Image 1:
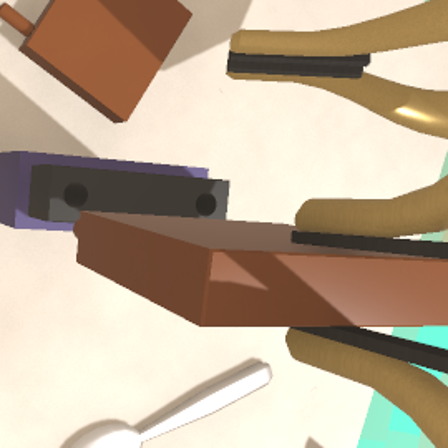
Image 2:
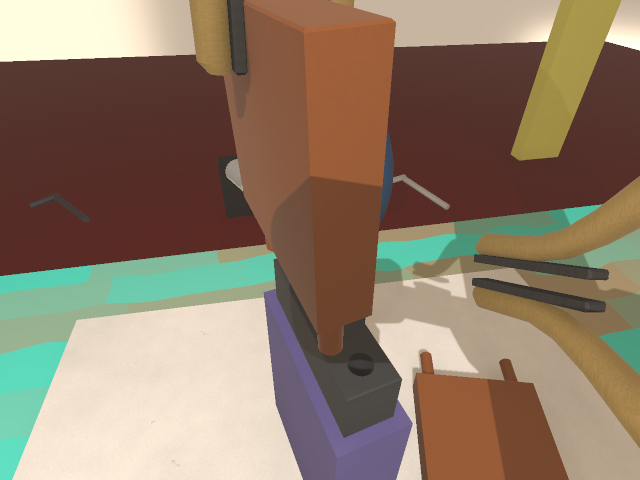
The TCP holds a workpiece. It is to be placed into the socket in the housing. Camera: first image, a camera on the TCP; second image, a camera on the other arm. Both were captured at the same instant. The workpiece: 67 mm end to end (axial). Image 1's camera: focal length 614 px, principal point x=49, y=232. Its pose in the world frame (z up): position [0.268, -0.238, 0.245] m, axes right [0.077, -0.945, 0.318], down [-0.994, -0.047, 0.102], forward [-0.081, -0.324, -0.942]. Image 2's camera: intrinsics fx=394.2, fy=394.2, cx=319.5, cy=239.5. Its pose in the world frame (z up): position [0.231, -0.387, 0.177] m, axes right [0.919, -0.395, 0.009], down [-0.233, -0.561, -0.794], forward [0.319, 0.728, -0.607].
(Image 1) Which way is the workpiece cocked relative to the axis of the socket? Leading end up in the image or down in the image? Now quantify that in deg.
up, 2 degrees

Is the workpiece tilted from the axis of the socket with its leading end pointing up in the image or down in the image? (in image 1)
up

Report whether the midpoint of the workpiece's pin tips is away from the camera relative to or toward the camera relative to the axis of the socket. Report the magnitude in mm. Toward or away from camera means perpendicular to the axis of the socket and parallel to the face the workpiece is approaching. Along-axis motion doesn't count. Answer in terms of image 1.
toward, 0.4 mm

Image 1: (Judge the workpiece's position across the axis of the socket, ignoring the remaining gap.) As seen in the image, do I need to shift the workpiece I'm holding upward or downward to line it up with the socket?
upward

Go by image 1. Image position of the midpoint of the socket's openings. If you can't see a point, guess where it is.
x=143, y=200

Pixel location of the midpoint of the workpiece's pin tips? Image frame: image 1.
x=154, y=232

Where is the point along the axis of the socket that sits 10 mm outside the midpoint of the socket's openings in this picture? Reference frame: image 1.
x=161, y=202

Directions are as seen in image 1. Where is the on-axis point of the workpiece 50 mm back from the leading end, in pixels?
x=282, y=270

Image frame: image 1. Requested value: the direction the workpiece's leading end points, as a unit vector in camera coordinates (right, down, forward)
[-0.31, -0.14, 0.94]

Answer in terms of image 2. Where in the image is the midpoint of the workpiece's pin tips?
x=299, y=290

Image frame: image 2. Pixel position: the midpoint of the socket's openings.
x=327, y=309

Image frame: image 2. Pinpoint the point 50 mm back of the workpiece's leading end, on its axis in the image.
x=284, y=102

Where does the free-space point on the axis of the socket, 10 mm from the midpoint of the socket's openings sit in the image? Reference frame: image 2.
x=328, y=283

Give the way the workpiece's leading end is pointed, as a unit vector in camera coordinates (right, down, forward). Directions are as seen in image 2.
[0.03, 0.79, 0.62]

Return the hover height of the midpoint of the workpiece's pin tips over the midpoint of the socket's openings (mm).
9.6 mm

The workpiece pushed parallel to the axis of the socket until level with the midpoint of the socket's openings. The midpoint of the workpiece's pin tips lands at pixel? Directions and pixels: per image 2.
x=300, y=314

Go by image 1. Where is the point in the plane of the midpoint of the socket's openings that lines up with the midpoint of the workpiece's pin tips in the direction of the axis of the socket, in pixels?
x=137, y=228
